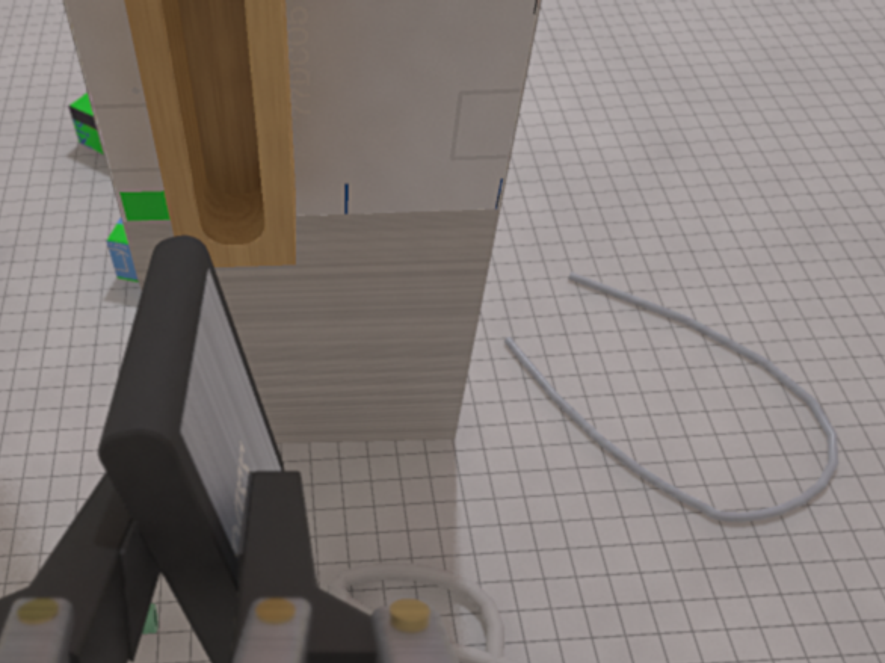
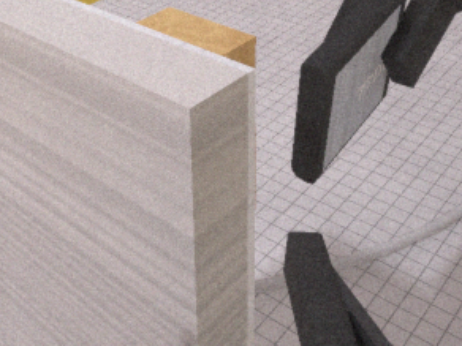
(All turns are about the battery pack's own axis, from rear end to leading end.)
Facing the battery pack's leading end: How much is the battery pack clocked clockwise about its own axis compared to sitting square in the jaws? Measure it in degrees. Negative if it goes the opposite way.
+14
